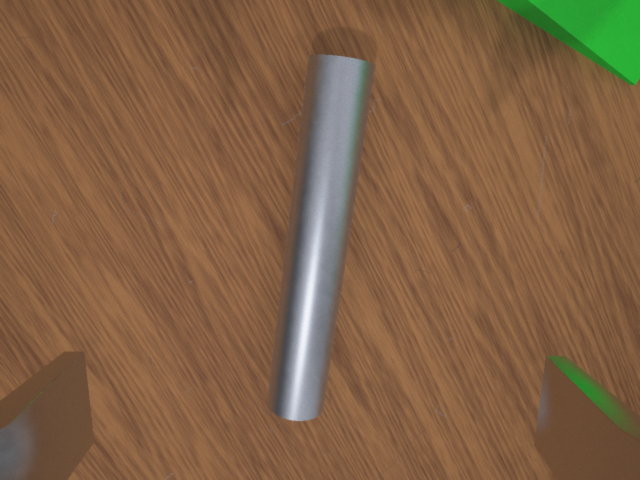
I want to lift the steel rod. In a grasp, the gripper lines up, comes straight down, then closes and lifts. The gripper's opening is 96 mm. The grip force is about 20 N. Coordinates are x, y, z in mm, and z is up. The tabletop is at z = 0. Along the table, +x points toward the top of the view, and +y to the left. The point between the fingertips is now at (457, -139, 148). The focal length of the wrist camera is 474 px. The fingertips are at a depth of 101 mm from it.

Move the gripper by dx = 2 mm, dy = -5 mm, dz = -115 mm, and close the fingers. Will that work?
No

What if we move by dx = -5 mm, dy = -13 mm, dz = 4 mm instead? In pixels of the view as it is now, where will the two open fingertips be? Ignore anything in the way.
(146, 431) and (610, 435)

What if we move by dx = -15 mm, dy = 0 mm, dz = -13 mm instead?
(121, 424) and (509, 427)

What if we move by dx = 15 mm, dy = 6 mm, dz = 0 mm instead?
(49, 333) and (516, 337)

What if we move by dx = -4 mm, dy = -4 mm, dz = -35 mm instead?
(162, 340) and (496, 343)

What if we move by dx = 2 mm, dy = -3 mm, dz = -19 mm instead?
(134, 347) and (516, 350)
